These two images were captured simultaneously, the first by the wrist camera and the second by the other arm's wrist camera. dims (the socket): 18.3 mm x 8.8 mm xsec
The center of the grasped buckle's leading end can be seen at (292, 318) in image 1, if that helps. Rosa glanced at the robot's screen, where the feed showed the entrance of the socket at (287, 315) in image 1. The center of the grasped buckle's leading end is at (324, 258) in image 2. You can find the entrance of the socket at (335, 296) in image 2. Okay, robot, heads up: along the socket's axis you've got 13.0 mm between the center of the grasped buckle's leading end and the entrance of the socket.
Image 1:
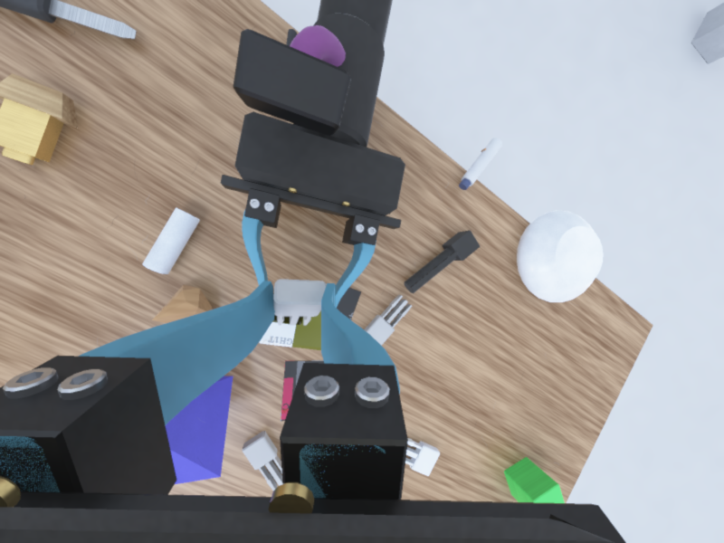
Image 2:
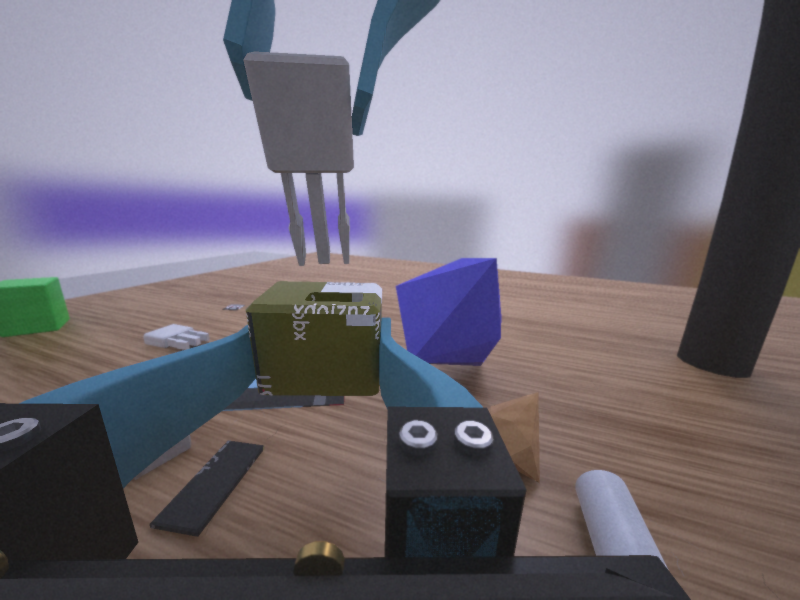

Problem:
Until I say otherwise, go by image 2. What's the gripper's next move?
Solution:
Swing the grasped buckle's rear end 3° to the right and 20° further from the camera, pivoting on its tip. Twist it 8° clockwise, as seen from its rear end. Move the grasped buckle 3 mm to the right. Then slide it straight in.
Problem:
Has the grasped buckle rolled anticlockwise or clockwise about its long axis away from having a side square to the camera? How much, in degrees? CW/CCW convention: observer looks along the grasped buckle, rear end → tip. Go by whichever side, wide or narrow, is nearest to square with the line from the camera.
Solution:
6° clockwise
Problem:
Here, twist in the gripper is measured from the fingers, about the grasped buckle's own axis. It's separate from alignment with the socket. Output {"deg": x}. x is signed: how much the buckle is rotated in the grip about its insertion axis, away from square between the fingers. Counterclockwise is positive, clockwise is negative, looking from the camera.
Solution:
{"deg": 5}
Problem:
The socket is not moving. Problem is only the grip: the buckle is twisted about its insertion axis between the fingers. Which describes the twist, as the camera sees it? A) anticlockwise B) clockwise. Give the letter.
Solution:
A
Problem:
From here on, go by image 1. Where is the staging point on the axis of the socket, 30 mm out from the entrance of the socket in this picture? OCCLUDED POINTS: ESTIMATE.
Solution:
(287, 323)
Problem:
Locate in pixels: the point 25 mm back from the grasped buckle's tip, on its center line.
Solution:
(296, 307)
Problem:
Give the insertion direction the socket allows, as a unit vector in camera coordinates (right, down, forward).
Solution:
[-0.26, 0.02, 0.97]
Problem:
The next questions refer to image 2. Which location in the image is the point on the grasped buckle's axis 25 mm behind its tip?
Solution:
(314, 177)
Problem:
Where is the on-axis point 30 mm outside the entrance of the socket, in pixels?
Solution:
(331, 202)
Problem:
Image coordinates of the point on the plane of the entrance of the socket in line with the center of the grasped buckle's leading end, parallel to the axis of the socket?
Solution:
(326, 297)
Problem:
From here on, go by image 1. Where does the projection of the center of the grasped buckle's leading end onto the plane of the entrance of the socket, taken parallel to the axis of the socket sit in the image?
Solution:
(292, 315)
